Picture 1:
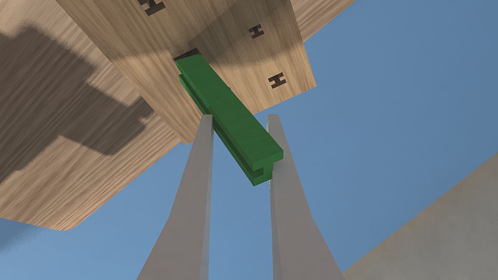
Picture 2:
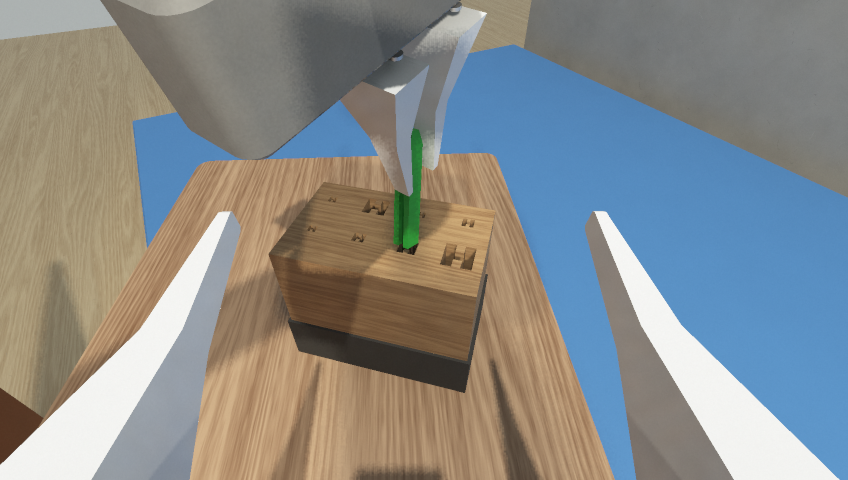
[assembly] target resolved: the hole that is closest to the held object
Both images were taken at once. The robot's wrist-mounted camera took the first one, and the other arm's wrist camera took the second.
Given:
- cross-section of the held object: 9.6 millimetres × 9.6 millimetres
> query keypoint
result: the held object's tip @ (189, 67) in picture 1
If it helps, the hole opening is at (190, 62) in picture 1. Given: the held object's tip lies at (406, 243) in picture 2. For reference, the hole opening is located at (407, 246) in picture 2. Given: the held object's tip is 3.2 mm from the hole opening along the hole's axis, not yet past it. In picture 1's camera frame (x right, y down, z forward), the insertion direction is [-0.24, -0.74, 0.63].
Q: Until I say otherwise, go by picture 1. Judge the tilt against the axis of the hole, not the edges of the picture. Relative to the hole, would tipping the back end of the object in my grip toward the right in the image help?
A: No

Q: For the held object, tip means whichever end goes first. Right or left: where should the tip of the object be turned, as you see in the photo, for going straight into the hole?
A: right
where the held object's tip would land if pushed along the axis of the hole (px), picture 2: (406, 247)

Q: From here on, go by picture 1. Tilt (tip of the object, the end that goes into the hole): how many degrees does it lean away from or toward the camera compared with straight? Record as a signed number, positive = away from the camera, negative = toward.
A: 6°
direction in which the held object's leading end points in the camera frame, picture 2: [-0.05, 0.89, 0.46]

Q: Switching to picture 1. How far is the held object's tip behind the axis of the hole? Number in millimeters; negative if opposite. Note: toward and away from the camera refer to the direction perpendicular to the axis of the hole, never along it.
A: -0.3
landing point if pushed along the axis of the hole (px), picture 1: (188, 62)
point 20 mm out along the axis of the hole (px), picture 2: (406, 218)
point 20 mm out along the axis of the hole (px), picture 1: (198, 96)
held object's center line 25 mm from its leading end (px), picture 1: (215, 100)
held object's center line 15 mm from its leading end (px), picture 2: (406, 217)

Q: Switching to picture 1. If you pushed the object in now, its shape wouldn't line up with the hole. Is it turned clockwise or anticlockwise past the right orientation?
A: It's turned clockwise past it.
